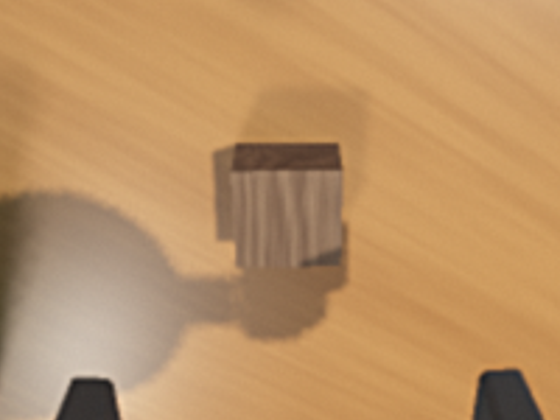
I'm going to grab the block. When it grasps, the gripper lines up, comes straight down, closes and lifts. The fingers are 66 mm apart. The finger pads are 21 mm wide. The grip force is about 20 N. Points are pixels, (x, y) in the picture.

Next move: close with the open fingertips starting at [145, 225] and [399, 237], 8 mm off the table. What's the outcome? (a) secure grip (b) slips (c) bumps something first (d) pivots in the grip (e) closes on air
a
